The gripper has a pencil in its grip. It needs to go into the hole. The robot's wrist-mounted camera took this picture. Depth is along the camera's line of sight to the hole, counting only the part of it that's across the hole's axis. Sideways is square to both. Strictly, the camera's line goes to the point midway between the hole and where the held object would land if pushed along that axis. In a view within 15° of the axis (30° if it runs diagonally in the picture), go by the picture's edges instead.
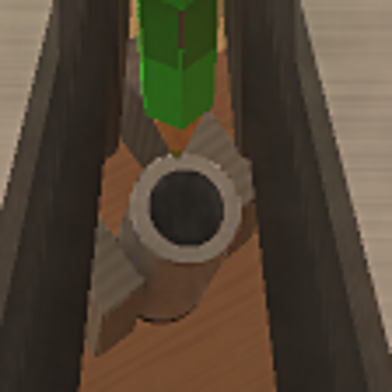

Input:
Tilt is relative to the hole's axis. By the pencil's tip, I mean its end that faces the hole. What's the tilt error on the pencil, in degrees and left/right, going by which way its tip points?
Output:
7° right
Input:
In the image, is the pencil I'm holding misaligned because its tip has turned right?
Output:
Yes
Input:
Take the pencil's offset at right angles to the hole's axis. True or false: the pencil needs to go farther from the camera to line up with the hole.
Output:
False
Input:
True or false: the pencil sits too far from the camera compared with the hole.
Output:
True
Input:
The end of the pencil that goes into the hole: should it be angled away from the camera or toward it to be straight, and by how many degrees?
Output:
Toward the camera, 4°
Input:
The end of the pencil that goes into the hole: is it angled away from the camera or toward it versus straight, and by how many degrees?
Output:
Away from the camera, 4°
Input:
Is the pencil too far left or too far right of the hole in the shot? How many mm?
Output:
Left, 4.1 mm
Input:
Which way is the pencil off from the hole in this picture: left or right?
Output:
left
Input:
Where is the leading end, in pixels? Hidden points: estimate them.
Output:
(177, 155)
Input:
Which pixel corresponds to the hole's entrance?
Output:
(186, 207)
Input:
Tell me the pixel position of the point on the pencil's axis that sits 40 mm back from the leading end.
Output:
(176, 34)
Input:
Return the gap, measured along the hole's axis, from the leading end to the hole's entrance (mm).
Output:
11.4 mm
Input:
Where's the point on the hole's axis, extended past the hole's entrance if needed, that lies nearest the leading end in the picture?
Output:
(198, 180)
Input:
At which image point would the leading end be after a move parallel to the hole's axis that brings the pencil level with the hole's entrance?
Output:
(166, 183)
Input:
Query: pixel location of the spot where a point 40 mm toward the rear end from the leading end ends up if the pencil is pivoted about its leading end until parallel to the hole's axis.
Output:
(225, 34)
